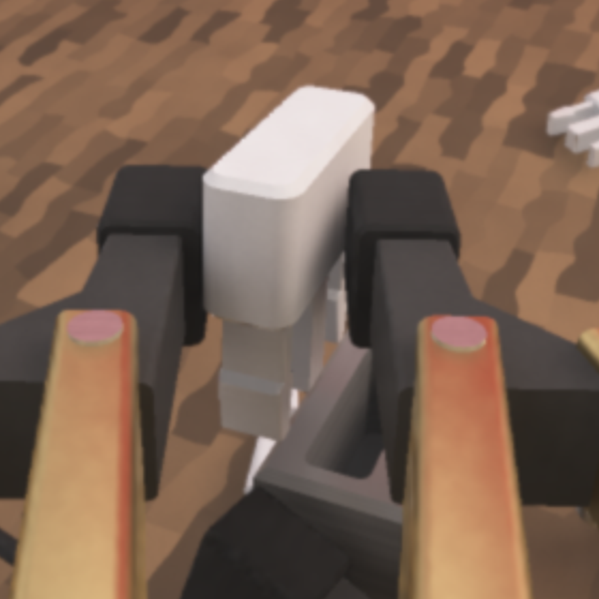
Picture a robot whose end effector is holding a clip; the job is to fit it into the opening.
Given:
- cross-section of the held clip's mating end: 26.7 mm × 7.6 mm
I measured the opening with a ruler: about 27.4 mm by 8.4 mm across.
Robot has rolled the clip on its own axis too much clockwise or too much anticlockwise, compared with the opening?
anticlockwise
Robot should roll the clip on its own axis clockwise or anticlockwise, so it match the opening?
clockwise
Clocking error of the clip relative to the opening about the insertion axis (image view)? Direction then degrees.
CCW 2 deg
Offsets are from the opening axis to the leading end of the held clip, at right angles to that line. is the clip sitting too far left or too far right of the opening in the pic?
too far left
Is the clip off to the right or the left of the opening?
It's off to the left.
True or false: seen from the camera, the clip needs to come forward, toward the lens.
False
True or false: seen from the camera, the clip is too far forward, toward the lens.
True
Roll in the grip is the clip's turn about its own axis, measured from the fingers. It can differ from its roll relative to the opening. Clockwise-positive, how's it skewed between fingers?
+20°
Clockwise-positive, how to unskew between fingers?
-20°
